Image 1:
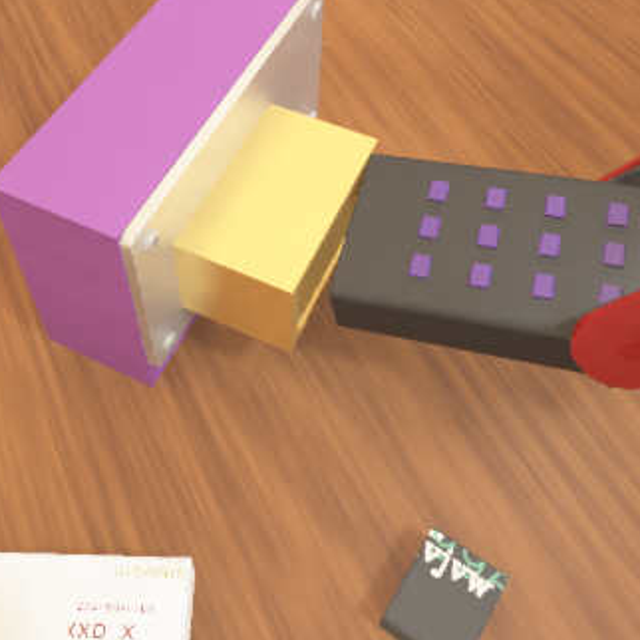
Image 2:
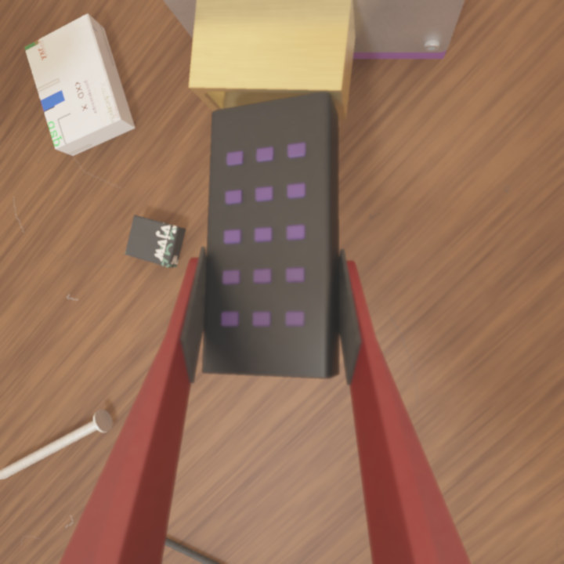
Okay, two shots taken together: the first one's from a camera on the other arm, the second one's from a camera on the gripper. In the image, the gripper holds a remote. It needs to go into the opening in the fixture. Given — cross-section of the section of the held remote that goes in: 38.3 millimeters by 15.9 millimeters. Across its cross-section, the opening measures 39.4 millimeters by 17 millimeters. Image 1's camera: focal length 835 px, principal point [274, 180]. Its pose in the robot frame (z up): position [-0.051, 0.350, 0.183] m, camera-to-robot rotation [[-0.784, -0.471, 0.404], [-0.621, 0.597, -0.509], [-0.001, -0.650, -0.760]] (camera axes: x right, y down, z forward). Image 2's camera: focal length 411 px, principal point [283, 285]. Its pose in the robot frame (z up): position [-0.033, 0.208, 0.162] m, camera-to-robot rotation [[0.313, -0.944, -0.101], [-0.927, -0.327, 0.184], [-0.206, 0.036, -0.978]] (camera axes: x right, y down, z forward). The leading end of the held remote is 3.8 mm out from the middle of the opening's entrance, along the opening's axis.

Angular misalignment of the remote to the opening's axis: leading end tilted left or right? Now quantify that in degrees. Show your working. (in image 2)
Leading end at [275, 114]
50 mm back along its center line: [272, 270]
If it were straight, that would be at [259, 271]
The difference has a component of 12.5 px right
At about 3.21 px/mm, that's 12.5 / 3.21 = 3.9 mm
Its back end leans asin(3.9 / 50) = 4° that way, so its leading end points left
Final answer: Left, 4°
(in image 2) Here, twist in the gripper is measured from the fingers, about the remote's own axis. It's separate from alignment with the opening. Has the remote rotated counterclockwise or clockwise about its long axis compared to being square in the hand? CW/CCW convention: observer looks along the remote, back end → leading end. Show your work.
Across its leading end, its midline runs from [220, 123] to [335, 104]
Square in the fingers, that would run from [214, 112] to [335, 116]
So it's rolled about 19° counterclockwise
Final answer: Counterclockwise
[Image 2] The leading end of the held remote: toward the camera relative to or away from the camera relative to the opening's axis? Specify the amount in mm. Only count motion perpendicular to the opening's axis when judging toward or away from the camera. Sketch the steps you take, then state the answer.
Image 2: leading end at [275, 114], opening at [271, 104]
Image 1: leading end at [354, 237], opening at [335, 243]
Let g be the gap along the axis, d the offset away from image 2's camera, and s the offset to the right in image 2
s ≈ 1.5 mm
In image 2 it looks 2.6 mm out along the axis: 0.94 g + 0.34 d = 2.6
In image 1 it looks -3.0 mm across the axis (down is positive): 0.77 d - 0.64 s = -3.0
Solving: g = 3.7 mm, d = -2.6 mm
Final answer: Toward, 2.6 mm
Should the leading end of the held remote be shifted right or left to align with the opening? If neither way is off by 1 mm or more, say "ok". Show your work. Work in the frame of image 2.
Leading end at [275, 114], opening at [271, 104]
Gap along the axis ≈ 3.8 mm
Pushed straight in, it lands at [276, 102]
Its miss has a component of 4.7 px right
Scale that way ≈ 3.14 px/mm
Offset = 4.7 / 3.14 = 1.5 mm
Final answer: Left
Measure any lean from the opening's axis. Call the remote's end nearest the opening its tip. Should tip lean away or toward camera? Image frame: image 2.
toward
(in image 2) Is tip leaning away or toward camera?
away
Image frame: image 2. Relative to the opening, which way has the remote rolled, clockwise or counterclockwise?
Counterclockwise
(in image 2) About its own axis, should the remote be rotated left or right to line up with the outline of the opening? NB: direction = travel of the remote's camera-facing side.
Right
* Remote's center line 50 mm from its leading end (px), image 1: [592, 274]
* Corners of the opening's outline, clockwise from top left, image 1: [370, 159], [364, 206], [297, 332], [299, 289]
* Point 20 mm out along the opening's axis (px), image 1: [419, 276]
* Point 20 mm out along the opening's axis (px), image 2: [265, 167]
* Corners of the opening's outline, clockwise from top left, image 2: [203, 92], [329, 94], [334, 116], [223, 112]
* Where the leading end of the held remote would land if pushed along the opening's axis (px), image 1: [339, 231]
